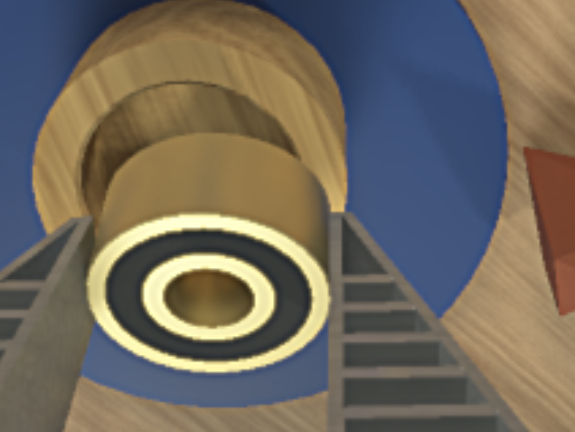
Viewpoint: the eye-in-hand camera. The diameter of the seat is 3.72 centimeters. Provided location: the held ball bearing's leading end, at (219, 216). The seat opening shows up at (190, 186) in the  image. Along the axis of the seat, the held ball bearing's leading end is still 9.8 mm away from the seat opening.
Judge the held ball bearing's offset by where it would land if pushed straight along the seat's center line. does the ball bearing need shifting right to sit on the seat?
no
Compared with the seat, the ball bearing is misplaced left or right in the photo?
Right
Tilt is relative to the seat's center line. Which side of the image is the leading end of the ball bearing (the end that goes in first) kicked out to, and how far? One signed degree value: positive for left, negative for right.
3.7°
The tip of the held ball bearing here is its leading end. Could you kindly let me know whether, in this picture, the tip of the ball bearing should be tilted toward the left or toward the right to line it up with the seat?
The tip should be tilted toward the right.
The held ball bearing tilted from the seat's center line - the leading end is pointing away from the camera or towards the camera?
Towards
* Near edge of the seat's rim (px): (212, 88)
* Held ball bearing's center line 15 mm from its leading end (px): (209, 291)
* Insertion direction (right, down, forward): [-0.02, -0.34, 0.94]
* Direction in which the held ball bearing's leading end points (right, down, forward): [-0.01, -0.60, 0.80]
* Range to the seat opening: 18.4 cm
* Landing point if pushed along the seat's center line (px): (224, 186)
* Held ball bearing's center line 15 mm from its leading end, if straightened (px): (208, 268)
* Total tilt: 16.6°
